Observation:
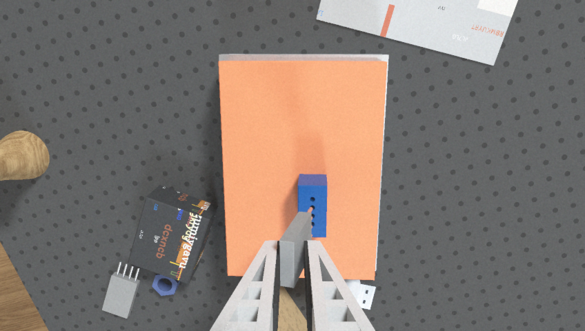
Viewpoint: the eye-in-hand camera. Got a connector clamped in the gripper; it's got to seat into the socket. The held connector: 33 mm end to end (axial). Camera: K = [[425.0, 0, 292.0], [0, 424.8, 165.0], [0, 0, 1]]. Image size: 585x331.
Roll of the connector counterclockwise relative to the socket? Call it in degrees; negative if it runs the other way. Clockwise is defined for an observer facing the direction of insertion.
0

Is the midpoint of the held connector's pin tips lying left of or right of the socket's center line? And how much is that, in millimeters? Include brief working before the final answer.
Tip at (310, 222), socket at (312, 212)
Gap along the axis ≈ 12.7 mm
Pushed straight in, it lands at (311, 209)
Its miss has a component of 1.1 px left
Scale that way ≈ 2.53 px/mm
Offset = 1.1 / 2.53 = 0.4 mm
=> Left, 0.4 mm

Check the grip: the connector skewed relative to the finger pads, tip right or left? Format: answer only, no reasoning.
Right

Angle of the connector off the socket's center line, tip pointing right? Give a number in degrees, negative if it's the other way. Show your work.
Tip at (310, 222)
30 mm back along its center line: (288, 260)
If it were straight, that would be at (309, 261)
The difference has a component of 20.5 px left
At about 3.34 px/mm, that's 20.5 / 3.34 = 6.1 mm
Its rear end leans asin(6.1 / 30) = 12° that way, so its tip points right
=> 12
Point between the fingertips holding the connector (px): (292, 253)
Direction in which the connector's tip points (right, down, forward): [0.26, -0.26, 0.93]
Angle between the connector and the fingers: 15 degrees
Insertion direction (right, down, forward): [0.06, -0.26, 0.96]
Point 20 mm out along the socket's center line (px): (311, 233)
